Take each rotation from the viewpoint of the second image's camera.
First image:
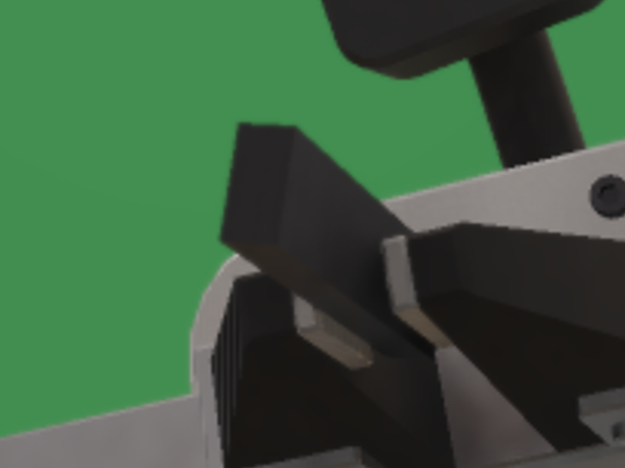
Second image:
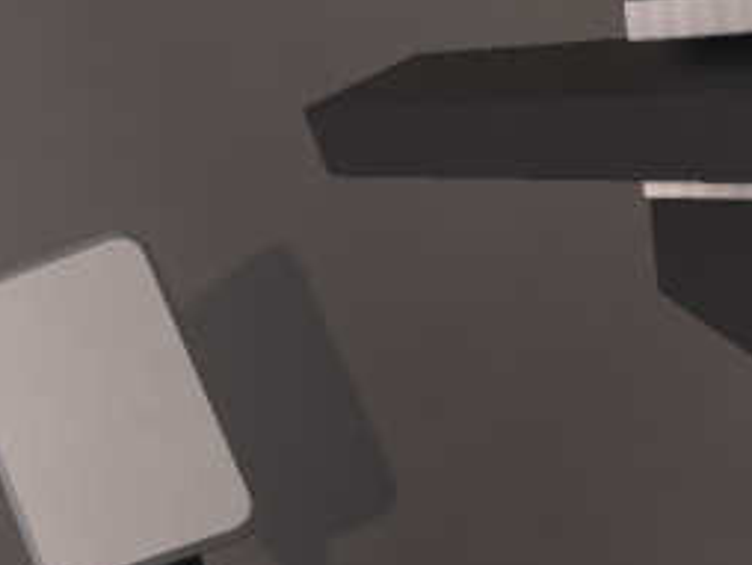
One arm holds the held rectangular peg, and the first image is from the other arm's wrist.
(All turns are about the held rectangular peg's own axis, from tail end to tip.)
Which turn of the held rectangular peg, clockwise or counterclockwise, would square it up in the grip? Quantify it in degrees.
18° clockwise
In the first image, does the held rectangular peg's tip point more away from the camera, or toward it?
Toward
